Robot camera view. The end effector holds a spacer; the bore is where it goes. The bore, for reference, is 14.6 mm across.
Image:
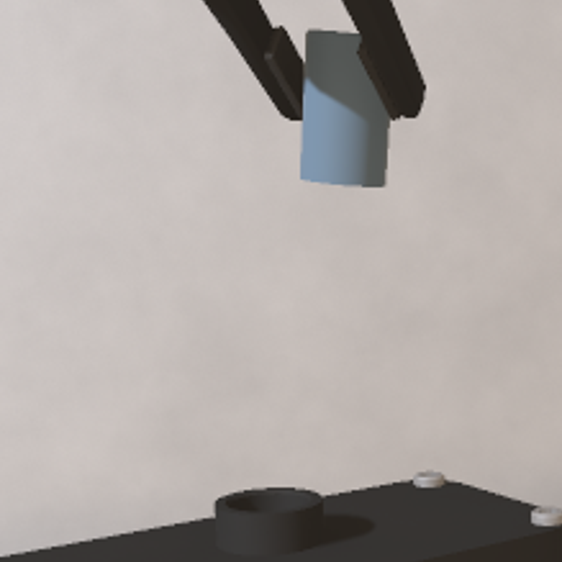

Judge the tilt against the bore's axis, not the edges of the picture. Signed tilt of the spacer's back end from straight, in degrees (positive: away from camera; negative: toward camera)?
-3°
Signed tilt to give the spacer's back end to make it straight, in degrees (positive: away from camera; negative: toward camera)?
+3°
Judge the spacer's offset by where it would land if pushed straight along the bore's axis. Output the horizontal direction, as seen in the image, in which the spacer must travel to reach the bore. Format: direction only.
left
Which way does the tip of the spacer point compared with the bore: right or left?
Left
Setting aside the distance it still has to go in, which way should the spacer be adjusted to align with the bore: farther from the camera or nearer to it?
Farther
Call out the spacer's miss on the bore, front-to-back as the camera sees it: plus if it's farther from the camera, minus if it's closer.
-8.1 mm
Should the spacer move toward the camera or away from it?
away
